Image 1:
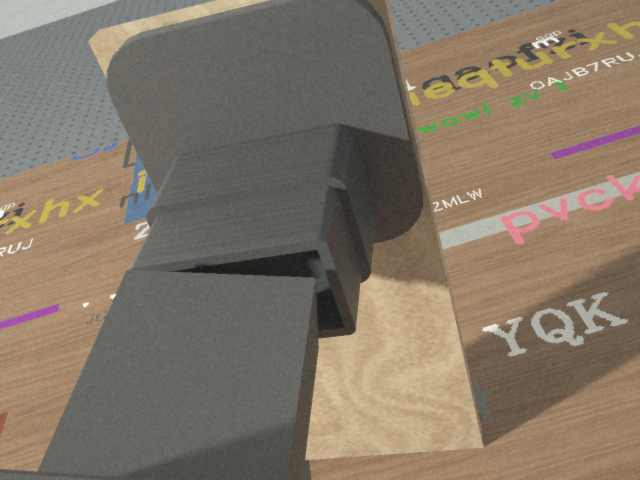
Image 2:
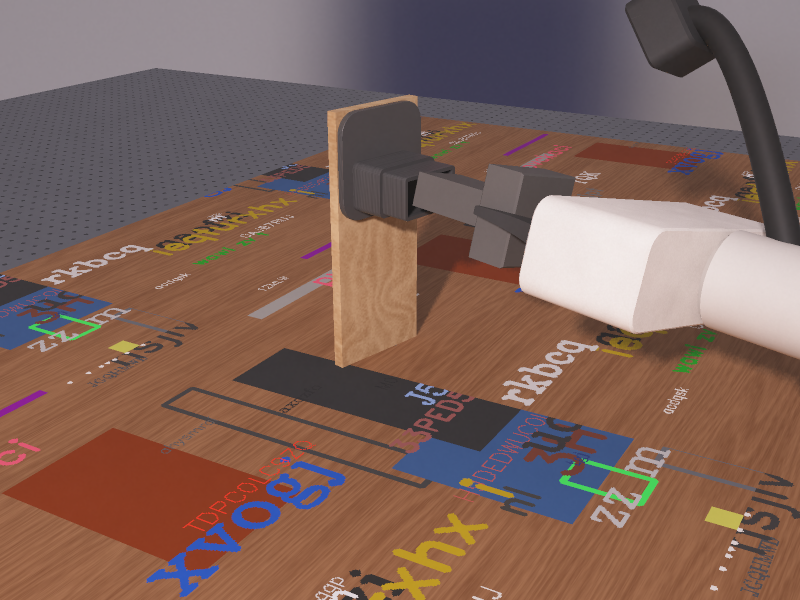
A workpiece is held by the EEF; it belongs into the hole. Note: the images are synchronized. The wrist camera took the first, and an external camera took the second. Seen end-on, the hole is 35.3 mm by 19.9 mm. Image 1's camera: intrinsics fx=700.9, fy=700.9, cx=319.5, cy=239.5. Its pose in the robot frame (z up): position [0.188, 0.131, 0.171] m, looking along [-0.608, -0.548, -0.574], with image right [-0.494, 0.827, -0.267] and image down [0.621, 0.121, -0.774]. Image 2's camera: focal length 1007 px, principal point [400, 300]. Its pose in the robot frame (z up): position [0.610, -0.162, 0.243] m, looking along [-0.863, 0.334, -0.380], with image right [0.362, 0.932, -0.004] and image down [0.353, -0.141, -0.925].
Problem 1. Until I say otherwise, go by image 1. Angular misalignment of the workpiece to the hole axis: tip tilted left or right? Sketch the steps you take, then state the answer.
Tip at [227, 305]
30 mm back along its center line: [189, 446]
If it were straight, that would be at [185, 441]
The difference has a component of 5.4 px right
At about 6.58 px/mm, that's 5.4 / 6.58 = 0.8 mm
Its rear end leans asin(0.8 / 30) = 2° that way, so its tip points left
Answer: Left

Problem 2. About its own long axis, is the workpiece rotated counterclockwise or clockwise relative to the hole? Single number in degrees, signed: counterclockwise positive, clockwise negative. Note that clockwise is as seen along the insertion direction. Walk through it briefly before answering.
Across its tip, its midline runs from [144, 301] to [311, 309]
Matched to the hole, that would run from [151, 315] to [307, 294]
So it's rolled about 14° clockwise
Answer: -14

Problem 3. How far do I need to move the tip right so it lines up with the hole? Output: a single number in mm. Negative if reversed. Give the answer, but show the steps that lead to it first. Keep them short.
Tip at [227, 305], hole at [243, 302]
Gap along the axis ≈ 4.3 mm
Pushed straight in, it lands at [231, 290]
Its miss has a component of 14.5 px left
Scale that way ≈ 5.24 px/mm
Offset = 14.5 / 5.24 = 2.8 mm
Answer: +2.8

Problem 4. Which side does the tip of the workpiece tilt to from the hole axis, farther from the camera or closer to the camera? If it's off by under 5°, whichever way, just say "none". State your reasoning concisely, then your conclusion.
If it were straight, the workpiece would be seen about 46° from end-on
It's seen about 48° from end-on
Its rear end leans 48 - 46 = 2° farther from the camera, so its tip points closer to the camera
Answer: none

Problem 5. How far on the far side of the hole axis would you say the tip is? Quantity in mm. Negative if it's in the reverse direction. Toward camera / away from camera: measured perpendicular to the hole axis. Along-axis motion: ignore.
-2.2

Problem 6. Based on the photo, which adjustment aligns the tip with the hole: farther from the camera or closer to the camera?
Farther
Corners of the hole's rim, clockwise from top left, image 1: [140, 275], [317, 249], [344, 327], [180, 347]
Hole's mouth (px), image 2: [430, 193]
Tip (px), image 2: [434, 189]
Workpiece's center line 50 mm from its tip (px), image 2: [507, 211]
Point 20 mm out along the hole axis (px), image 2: [458, 200]
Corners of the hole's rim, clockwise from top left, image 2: [408, 181], [452, 169], [451, 203], [408, 217]
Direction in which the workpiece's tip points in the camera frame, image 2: [-0.72, -0.30, 0.63]
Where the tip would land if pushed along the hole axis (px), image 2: [429, 187]

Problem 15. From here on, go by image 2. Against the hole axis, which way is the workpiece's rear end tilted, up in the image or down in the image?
Down

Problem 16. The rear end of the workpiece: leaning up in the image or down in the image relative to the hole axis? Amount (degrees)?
Down, 2°
